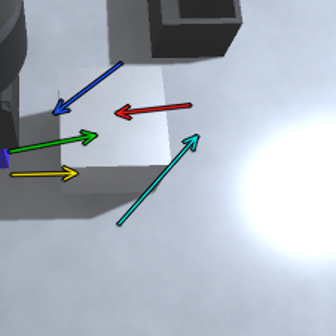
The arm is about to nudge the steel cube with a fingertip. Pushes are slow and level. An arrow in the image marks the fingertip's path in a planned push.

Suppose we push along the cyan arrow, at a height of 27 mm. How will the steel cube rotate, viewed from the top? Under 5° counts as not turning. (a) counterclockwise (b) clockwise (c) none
a
